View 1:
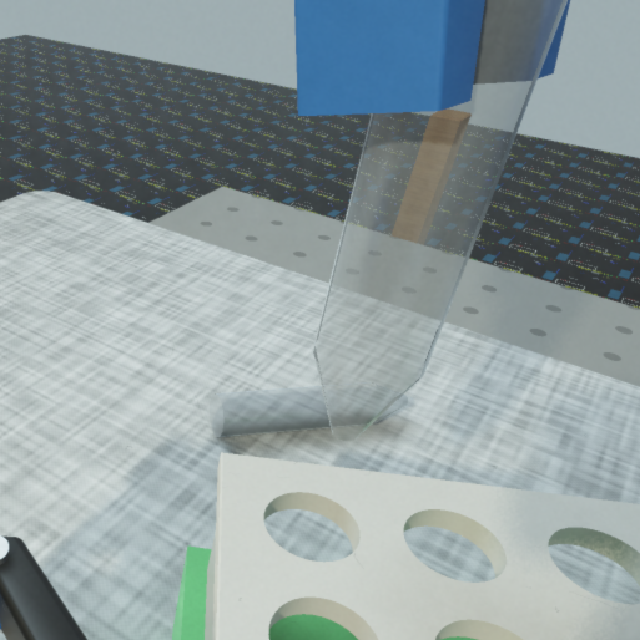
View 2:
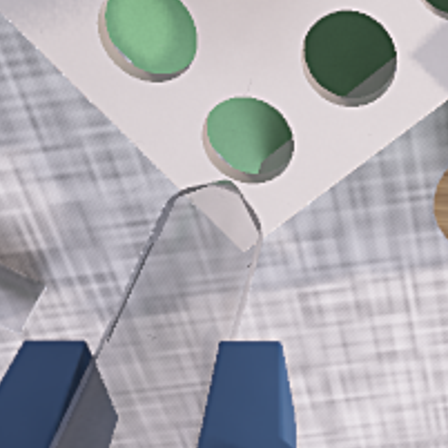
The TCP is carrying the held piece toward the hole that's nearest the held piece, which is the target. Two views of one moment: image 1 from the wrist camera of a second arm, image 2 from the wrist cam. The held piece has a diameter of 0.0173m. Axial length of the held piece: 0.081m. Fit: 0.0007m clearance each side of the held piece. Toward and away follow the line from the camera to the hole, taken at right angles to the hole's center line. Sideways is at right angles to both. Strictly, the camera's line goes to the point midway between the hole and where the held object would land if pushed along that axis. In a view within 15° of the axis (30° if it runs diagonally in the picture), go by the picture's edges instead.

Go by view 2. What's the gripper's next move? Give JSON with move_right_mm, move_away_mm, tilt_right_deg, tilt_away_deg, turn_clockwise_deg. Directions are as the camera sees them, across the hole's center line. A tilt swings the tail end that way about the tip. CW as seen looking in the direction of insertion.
{"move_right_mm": 0.4, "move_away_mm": -0.1, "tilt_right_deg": -1, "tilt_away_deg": -1, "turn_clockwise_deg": 0}
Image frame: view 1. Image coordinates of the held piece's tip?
(344, 433)
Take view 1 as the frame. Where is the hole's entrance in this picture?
(311, 525)
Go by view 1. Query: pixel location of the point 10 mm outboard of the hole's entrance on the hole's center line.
(324, 489)
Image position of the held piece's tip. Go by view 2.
(226, 190)
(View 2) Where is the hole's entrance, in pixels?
(248, 141)
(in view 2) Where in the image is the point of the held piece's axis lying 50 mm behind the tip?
(167, 352)
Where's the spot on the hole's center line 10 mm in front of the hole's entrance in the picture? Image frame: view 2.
(240, 161)
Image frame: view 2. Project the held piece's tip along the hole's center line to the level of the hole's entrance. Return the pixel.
(246, 141)
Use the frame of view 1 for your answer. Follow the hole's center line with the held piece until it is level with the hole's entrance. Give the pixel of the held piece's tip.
(312, 524)
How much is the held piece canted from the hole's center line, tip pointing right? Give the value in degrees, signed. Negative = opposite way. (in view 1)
2
